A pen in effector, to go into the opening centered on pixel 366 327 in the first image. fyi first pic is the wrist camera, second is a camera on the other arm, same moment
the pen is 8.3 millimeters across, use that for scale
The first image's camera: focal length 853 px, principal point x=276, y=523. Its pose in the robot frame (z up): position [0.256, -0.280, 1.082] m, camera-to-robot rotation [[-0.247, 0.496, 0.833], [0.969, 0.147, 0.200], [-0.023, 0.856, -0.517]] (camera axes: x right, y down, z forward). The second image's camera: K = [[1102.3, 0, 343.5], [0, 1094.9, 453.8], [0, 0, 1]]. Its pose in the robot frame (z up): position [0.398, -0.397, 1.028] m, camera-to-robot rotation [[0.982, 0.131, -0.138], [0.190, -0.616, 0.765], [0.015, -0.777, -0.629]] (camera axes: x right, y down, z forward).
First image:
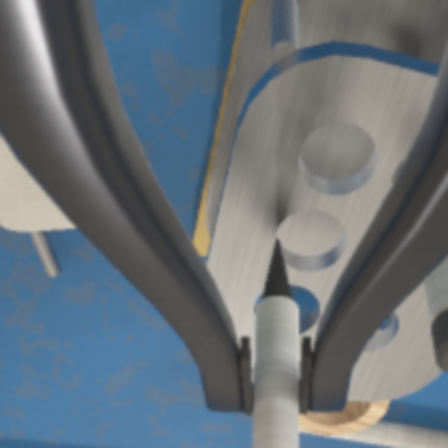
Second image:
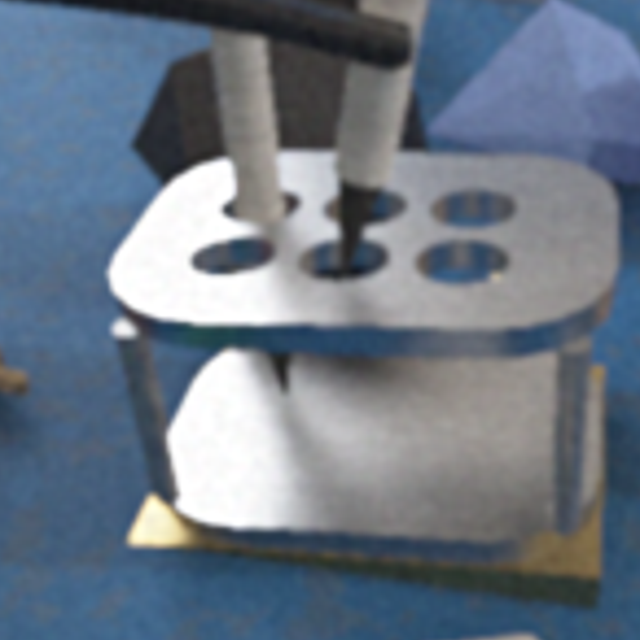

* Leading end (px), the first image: x=277, y=240
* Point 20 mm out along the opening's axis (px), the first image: x=372, y=390
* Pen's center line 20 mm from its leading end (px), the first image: x=276, y=322
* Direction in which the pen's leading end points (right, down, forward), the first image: [0.01, -0.92, 0.39]
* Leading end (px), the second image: x=342, y=278
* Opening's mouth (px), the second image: x=473, y=208
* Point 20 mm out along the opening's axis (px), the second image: x=472, y=89
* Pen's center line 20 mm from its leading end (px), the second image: x=365, y=153
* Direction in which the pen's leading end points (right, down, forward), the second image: [-0.16, 0.78, 0.60]
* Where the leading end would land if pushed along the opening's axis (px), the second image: x=342, y=279
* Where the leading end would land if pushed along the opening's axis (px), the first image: x=277, y=239

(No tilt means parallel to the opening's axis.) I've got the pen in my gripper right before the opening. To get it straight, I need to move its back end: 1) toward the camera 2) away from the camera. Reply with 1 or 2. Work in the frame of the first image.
1

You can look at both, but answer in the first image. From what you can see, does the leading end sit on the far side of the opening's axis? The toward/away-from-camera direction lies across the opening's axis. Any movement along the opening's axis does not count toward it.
No

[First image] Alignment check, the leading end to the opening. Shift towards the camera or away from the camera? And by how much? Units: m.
0.0244 m away
